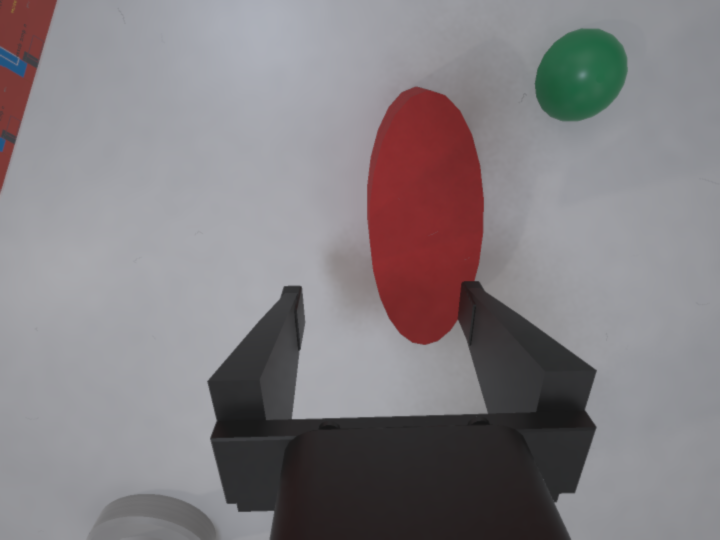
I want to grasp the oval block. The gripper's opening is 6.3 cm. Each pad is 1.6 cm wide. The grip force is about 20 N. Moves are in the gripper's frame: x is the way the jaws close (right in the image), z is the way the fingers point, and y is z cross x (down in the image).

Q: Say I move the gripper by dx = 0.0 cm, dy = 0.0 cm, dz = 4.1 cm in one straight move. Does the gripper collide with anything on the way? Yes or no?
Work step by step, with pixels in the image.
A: Path of the gripper's tip: (381, 302) to (376, 260)
Height above the table: 5.8 cm to 1.7 cm
After 2.8 cm, a finger hits the oval block at (457, 287).
Answer: Yes
